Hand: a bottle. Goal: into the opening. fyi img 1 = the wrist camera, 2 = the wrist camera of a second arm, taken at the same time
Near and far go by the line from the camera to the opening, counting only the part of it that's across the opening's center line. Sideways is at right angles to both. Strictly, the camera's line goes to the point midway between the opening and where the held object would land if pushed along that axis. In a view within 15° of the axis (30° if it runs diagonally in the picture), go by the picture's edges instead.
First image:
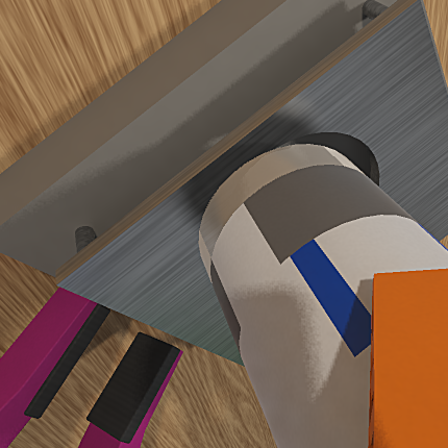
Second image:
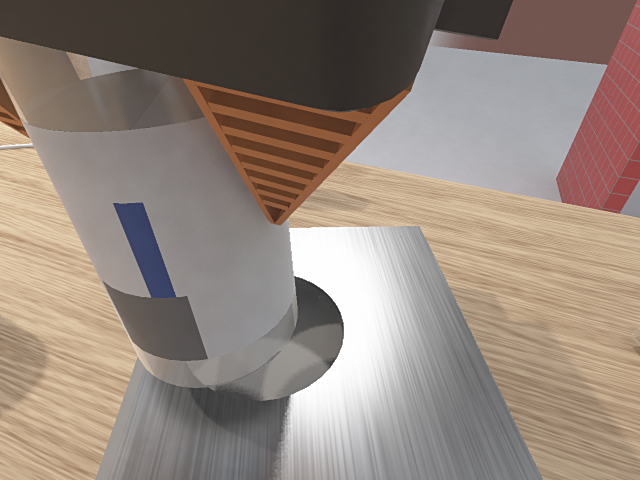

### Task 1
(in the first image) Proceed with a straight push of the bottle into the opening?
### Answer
Not yet. Swing the bottle's tail end 4° further from the camera, pivoting on its leading end. Move the bottle 7 mm to the right and 13 mm further from the camera. Then slide it straight in.
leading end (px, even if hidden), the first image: (284, 220)
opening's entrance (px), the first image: (306, 208)
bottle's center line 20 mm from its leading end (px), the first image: (316, 265)
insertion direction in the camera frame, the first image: [-0.46, -0.57, 0.68]
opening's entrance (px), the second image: (265, 326)
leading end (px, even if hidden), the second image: (220, 322)
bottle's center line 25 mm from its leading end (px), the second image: (203, 259)
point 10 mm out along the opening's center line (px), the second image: (263, 306)
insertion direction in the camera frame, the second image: [-0.04, 0.79, 0.61]
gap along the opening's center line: 10 mm
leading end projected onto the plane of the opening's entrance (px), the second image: (224, 342)
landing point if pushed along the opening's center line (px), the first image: (271, 198)
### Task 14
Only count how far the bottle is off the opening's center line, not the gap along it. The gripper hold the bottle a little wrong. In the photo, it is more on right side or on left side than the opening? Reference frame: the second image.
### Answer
Left side
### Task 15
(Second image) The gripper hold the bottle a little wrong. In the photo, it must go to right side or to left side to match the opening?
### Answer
Right side
